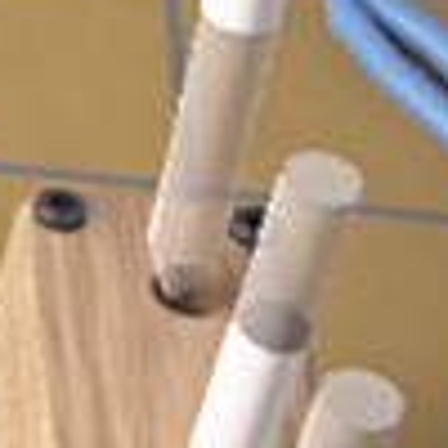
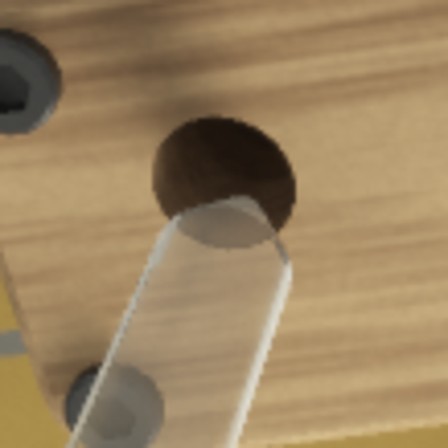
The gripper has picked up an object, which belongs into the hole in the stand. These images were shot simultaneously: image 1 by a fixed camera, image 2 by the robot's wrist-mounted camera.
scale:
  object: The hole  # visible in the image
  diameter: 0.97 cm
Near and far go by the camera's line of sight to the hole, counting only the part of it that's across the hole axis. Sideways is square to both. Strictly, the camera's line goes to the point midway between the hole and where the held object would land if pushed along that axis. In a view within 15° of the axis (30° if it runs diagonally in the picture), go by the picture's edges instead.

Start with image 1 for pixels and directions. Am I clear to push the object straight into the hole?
Not yet. Swing the object's rear end 3° to the right, pivoting on its tip. Move the object 2 mm to the right and 1 mm away from the viewer. Then slide it straight in.
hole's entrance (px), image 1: (188, 291)
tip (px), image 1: (173, 293)
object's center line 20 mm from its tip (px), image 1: (202, 173)
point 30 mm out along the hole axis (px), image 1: (245, 112)
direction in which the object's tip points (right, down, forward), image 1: [-0.04, 0.71, 0.70]
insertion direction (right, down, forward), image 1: [-0.09, 0.70, 0.71]
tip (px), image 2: (244, 211)
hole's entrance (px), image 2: (223, 184)
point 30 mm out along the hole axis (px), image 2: (130, 390)
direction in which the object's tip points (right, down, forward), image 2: [0.01, -0.58, 0.82]
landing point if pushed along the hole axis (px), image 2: (244, 209)
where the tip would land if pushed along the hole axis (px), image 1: (173, 294)
